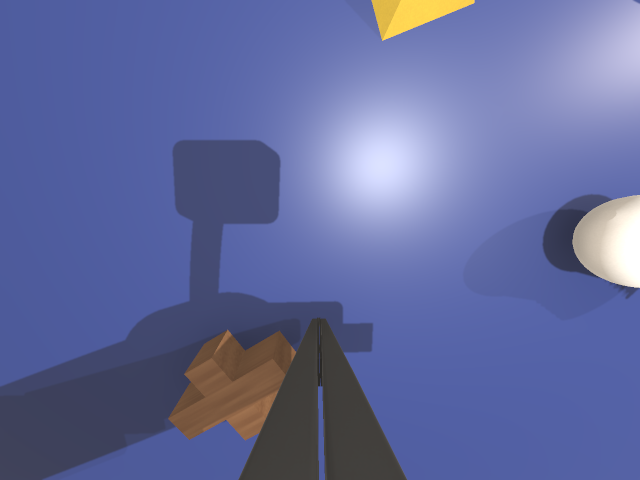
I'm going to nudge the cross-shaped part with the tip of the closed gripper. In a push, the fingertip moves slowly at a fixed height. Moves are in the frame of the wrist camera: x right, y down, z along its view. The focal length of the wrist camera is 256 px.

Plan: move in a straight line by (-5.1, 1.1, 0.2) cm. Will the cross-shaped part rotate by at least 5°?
Yes.
